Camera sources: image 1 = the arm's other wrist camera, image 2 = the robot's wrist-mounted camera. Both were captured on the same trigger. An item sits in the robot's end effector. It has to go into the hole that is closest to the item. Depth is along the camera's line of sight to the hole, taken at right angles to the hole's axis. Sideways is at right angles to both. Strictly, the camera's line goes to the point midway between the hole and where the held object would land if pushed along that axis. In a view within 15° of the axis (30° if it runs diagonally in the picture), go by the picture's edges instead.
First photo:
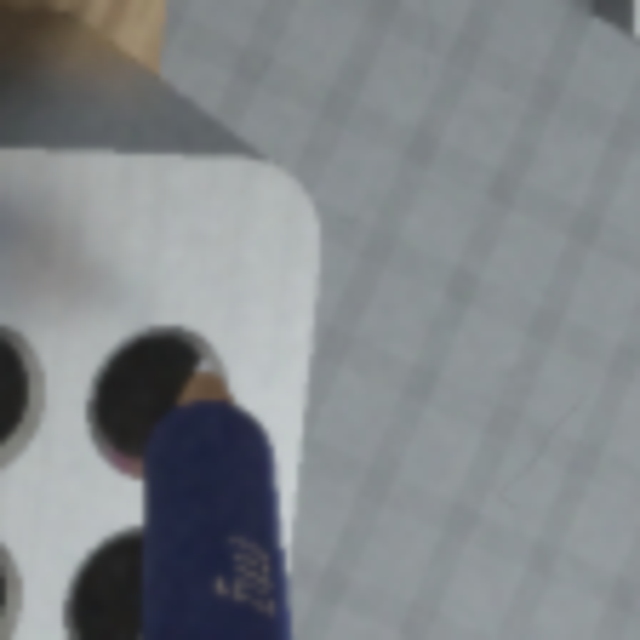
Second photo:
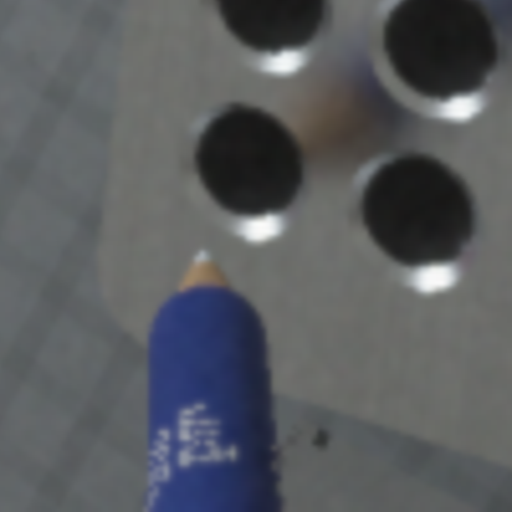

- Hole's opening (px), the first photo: (158, 402)
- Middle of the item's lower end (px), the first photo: (206, 366)
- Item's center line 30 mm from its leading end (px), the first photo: (213, 557)
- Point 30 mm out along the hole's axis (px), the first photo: (295, 558)
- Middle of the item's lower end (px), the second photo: (204, 255)
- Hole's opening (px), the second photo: (244, 170)
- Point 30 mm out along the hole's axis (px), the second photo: (134, 331)
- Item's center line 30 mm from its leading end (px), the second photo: (211, 425)
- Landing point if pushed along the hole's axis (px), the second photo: (227, 221)
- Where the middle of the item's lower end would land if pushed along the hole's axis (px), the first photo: (177, 336)
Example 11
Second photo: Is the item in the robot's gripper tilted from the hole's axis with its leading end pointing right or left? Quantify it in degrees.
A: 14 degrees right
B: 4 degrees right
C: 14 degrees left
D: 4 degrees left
C
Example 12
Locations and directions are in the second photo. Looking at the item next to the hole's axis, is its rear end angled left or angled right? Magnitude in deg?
Right, 14 degrees
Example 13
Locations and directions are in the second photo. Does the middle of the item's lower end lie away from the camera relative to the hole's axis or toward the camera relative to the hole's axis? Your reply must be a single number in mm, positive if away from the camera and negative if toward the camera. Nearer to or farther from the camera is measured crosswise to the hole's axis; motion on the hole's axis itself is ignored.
+5.3
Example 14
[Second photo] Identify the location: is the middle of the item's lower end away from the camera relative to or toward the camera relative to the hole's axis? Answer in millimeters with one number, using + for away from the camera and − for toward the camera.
+5.3
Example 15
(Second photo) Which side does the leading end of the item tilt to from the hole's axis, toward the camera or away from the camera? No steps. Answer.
Away
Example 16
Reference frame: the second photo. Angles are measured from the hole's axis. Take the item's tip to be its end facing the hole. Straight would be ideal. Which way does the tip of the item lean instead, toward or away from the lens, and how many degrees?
Away from the lens, 13°
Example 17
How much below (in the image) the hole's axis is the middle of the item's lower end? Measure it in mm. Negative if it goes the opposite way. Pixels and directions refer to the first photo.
-5.1
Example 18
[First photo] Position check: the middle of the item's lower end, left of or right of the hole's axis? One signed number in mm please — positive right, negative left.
+1.7
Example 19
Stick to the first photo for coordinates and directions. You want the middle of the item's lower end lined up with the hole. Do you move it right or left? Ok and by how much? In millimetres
Left, 1.7 mm
